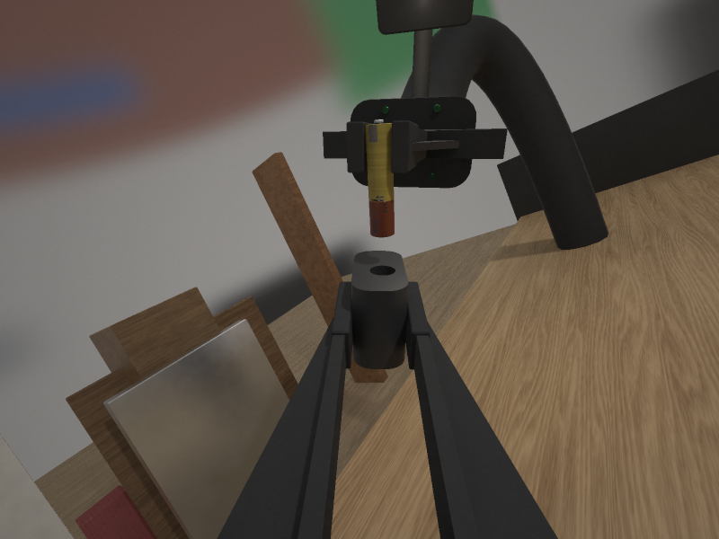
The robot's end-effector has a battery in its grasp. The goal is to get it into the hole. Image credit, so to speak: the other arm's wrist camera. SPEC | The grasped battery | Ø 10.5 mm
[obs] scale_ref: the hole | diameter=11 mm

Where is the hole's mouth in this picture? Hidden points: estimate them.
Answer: (382, 270)
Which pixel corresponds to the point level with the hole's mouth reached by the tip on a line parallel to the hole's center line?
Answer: (382, 263)
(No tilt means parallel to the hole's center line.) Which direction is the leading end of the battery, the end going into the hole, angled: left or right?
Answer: right
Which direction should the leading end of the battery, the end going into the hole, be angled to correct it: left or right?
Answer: left
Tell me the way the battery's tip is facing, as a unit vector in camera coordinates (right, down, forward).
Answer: [0.06, 0.93, 0.38]
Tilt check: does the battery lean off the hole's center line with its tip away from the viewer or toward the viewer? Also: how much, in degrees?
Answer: 0°
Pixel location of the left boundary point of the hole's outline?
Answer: (369, 270)
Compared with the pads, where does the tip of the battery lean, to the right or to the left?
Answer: right
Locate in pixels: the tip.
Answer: (382, 234)
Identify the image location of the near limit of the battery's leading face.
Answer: (382, 237)
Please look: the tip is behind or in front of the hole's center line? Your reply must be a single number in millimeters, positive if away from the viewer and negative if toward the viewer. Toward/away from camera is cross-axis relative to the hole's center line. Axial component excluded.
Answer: 7.9
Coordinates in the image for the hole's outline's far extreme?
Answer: (382, 265)
